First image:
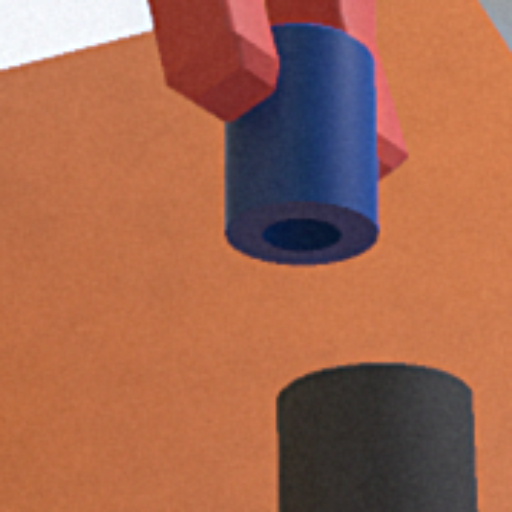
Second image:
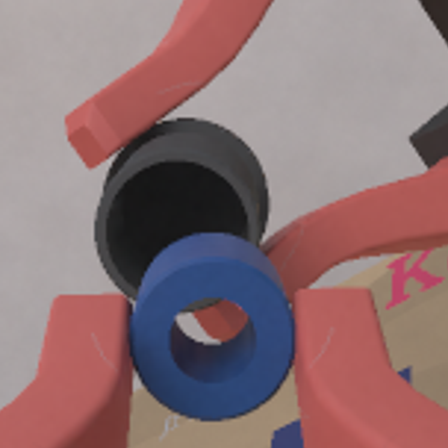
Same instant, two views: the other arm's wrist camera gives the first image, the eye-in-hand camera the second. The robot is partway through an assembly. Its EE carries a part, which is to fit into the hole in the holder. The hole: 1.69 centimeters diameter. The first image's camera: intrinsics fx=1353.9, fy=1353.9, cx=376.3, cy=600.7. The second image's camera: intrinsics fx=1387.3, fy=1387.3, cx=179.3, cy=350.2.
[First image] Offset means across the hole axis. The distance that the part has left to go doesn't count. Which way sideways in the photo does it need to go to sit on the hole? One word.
right
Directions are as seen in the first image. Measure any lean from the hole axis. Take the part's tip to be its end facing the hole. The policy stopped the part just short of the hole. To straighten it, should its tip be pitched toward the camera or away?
Its tip should be pitched toward the camera.
